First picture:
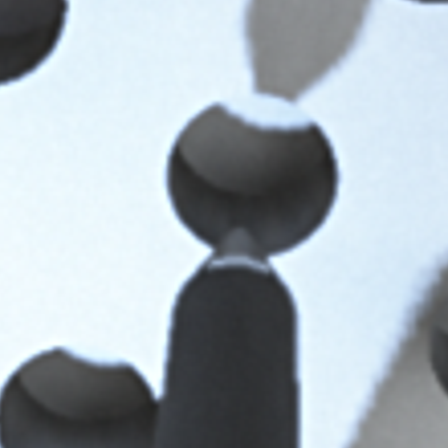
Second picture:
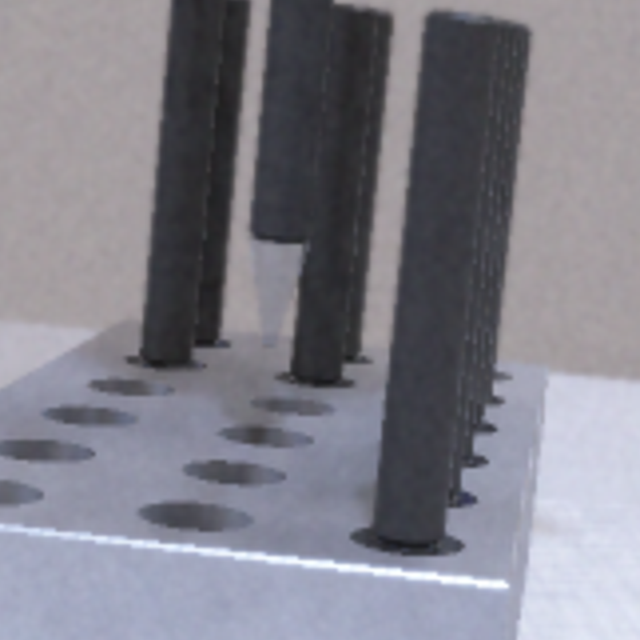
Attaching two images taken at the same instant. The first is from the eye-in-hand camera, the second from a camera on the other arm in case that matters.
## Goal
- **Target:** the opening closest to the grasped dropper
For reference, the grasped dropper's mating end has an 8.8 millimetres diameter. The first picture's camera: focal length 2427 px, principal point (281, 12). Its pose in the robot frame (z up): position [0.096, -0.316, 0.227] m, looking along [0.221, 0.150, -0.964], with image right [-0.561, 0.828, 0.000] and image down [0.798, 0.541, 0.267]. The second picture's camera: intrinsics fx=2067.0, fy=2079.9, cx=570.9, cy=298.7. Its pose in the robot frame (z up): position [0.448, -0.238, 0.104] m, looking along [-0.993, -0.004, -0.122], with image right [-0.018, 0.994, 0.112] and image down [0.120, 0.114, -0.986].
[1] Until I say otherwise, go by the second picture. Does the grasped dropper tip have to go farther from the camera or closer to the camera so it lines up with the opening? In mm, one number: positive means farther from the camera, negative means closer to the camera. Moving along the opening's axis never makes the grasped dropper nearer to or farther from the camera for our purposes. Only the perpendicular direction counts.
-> 0.4
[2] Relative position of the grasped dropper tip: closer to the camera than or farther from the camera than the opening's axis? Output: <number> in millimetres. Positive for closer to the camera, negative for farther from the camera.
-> 0.4
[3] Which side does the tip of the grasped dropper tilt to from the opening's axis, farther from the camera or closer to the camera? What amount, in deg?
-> 0°
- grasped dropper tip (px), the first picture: (238, 238)
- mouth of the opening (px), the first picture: (252, 177)
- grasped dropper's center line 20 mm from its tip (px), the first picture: (233, 345)
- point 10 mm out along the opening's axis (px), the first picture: (250, 221)
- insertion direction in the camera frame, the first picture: [0.00, -0.27, 0.96]
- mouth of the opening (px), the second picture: (265, 436)
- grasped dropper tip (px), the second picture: (269, 345)
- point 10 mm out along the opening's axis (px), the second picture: (272, 369)
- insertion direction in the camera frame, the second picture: [-0.11, 0.99, 0.12]
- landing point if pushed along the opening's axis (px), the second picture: (260, 436)
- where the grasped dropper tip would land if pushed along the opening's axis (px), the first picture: (241, 178)
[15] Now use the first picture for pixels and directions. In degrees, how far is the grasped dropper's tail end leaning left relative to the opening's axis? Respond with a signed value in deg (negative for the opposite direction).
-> 0
